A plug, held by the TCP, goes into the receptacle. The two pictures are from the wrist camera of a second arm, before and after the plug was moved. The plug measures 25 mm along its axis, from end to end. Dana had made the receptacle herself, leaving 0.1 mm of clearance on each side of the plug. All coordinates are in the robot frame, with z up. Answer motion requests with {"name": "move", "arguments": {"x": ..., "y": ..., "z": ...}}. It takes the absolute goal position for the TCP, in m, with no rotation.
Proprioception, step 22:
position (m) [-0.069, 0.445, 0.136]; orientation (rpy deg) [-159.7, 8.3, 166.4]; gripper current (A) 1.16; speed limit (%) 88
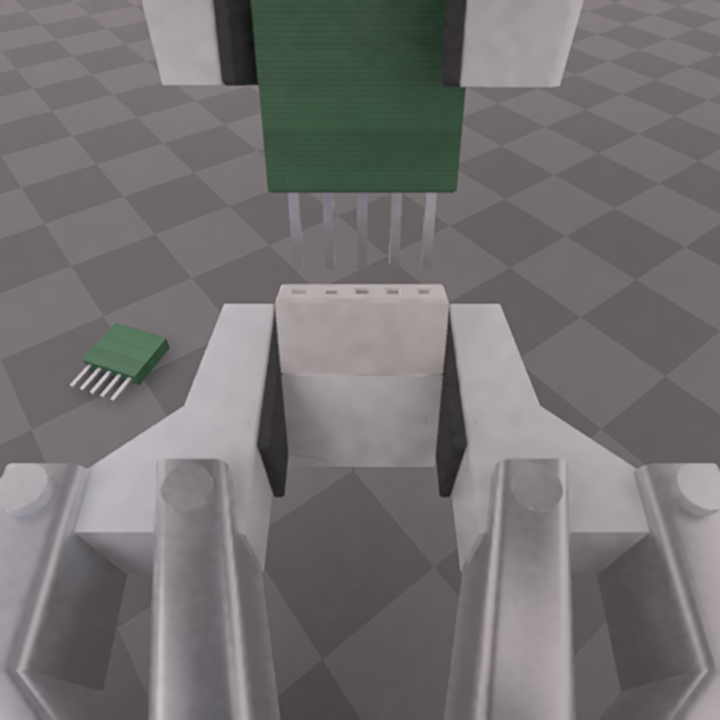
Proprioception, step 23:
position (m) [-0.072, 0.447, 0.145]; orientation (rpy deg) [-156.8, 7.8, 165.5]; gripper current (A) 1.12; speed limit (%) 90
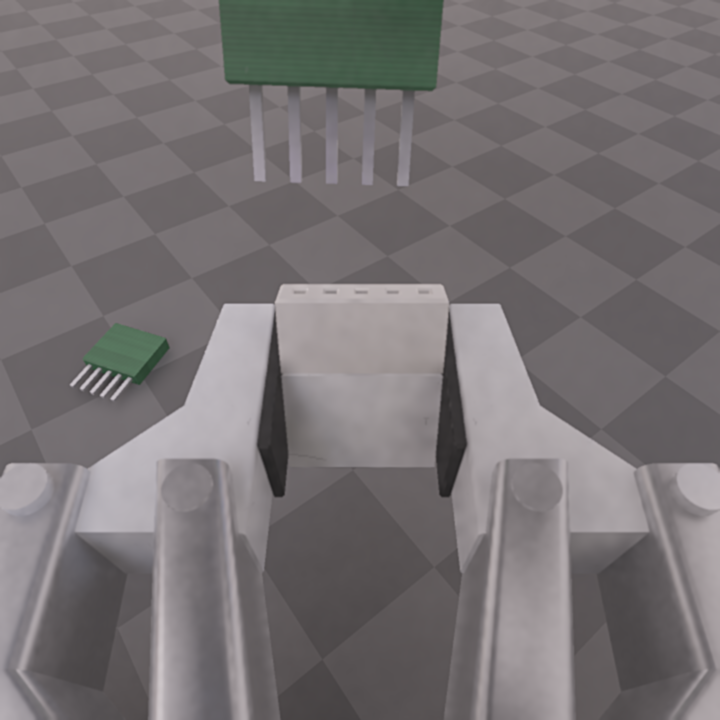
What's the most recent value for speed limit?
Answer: 90%
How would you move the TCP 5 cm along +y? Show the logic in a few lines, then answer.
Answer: Now at [-0.072, 0.447, 0.145]
Move by [0.000, 0.050, 0.000]
x: -0.072 + 0.000 = -0.072
y: 0.447 + 0.050 = 0.497
z: 0.145 + 0.000 = 0.145
Answer: {"name": "move", "arguments": {"x": -0.072, "y": 0.497, "z": 0.145}}
